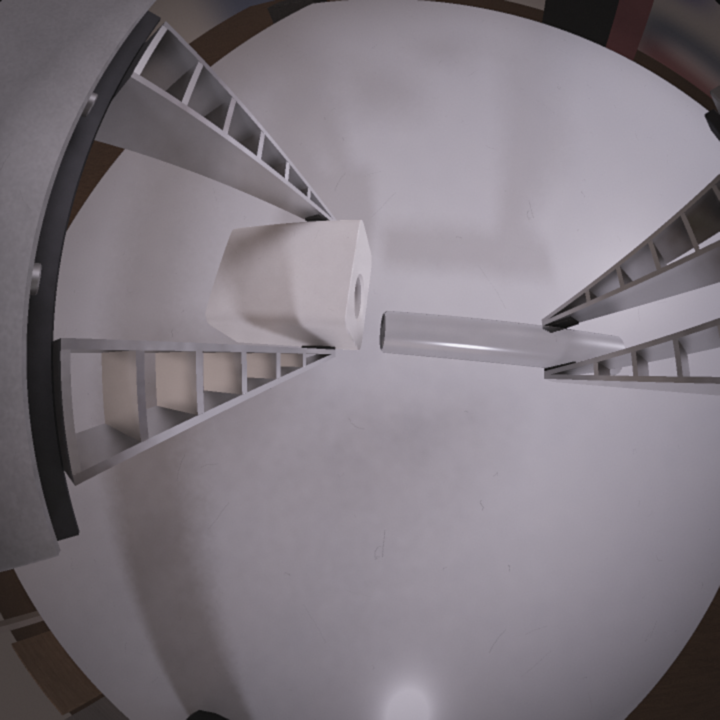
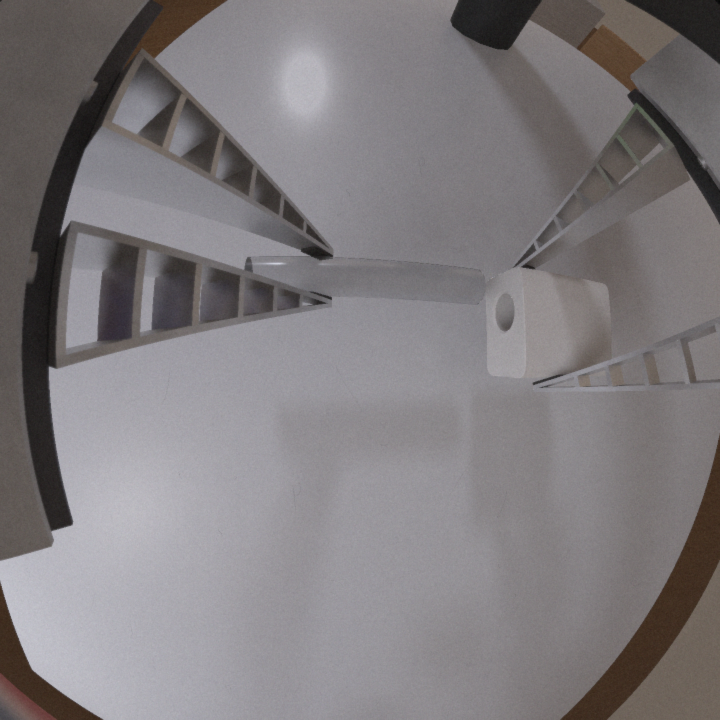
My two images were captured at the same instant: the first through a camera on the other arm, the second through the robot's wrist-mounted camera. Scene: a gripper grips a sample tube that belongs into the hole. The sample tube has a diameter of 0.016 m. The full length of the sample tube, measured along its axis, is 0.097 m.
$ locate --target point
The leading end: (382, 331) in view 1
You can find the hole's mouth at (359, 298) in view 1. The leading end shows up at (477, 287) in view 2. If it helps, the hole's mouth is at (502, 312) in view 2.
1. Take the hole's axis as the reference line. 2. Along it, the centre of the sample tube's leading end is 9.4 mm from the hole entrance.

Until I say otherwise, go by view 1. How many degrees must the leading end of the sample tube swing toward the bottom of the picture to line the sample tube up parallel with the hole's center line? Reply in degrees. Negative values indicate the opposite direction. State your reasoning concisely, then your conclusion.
Leading end at (382, 331)
50 mm back along its center line: (514, 343)
If it were straight, that would be at (513, 342)
The difference has a component of 1.4 px toward the bottom of the picture
At about 2.67 px/mm, that's 1.4 / 2.67 = 0.5 mm
Its back end leans asin(0.5 / 50) = 1° that way, so its leading end points toward the top of the picture
Final answer: 1
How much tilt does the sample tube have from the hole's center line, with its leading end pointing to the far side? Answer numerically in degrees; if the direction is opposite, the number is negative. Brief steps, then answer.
If it were straight, the sample tube would be seen about 83° from end-on
It's seen about 82° from end-on
Its back end leans 83 - 82 = 1° to the near side, so its leading end points to the far side
Final answer: 1
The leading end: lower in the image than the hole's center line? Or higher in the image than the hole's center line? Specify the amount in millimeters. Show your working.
Leading end at (382, 331), hole at (359, 298)
Gap along the axis ≈ 9.4 mm
Pushed straight in, it lands at (358, 330)
Its miss has a component of 32.0 px toward the bottom of the picture
Scale that way ≈ 2.63 px/mm
Offset = 32.0 / 2.63 = 12.2 mm
Final answer: Lower, 12.2 mm
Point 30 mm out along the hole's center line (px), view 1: (439, 302)
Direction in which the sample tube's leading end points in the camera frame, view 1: [-0.97, -0.09, 0.20]
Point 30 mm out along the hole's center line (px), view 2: (439, 308)
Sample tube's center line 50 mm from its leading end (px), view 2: (364, 278)
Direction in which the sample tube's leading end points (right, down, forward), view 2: [0.99, 0.01, 0.12]
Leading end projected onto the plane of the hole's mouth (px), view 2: (496, 289)
